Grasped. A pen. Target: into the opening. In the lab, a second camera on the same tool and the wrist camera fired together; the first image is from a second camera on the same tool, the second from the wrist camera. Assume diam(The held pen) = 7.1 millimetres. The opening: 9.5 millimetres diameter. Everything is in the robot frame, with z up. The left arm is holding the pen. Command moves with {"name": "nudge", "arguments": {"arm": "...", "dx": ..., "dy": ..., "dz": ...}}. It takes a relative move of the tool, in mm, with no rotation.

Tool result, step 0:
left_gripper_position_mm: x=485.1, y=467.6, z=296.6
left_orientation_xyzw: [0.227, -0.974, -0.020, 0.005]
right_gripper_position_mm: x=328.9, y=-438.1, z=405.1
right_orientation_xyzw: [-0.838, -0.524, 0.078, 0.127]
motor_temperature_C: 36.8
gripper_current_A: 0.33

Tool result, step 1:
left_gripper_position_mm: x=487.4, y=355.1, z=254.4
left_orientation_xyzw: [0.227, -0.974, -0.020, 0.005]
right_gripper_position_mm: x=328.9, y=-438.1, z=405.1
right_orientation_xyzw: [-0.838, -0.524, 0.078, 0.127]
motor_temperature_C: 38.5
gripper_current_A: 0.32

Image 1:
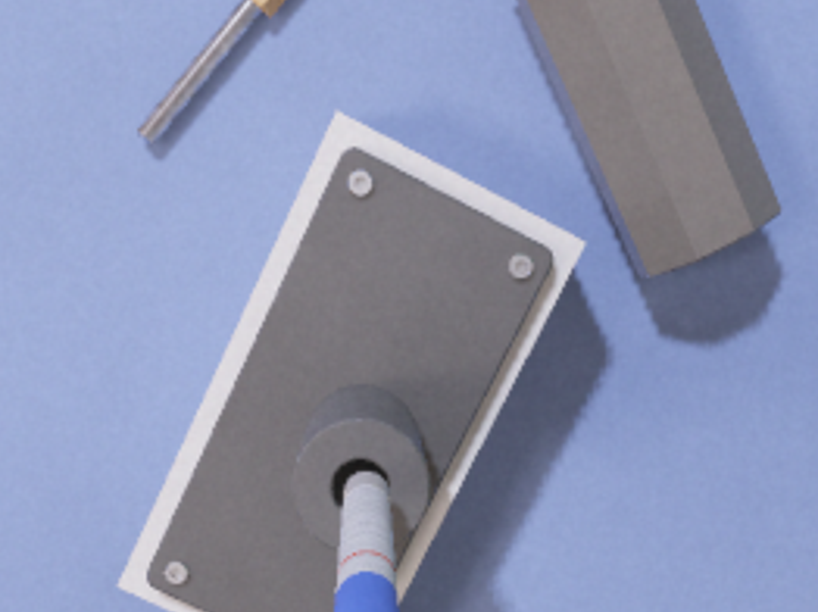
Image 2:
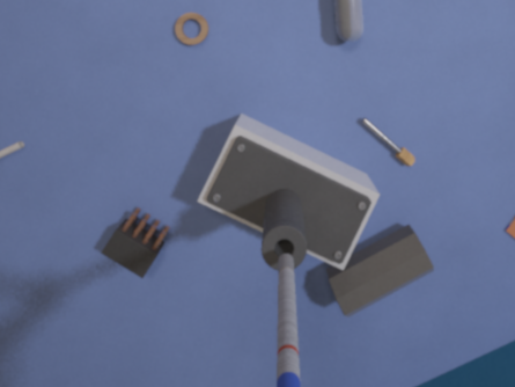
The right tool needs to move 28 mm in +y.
{"name": "nudge", "arguments": {"arm": "right", "dx": 0.0, "dy": 28.0, "dz": 0.0}}

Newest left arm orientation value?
[0.227, -0.974, -0.020, 0.005]
